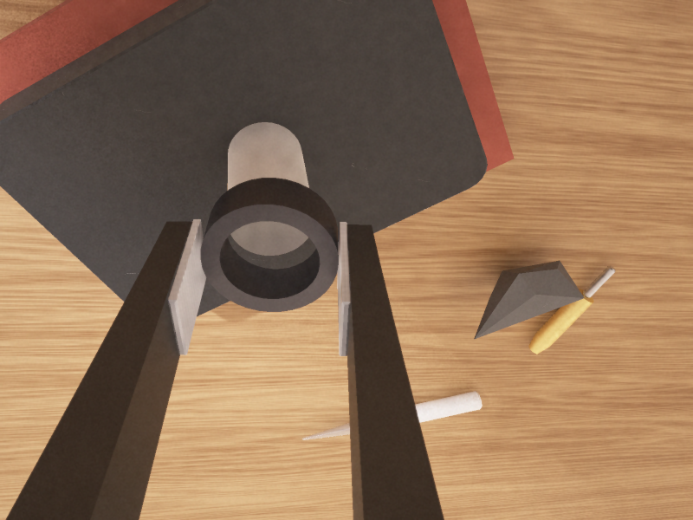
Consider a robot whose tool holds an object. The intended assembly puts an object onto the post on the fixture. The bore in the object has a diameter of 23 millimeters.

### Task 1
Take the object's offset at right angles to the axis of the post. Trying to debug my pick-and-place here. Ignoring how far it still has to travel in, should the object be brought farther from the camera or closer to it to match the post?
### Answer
Closer

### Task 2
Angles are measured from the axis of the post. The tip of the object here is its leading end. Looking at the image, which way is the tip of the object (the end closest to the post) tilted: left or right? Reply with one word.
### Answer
right
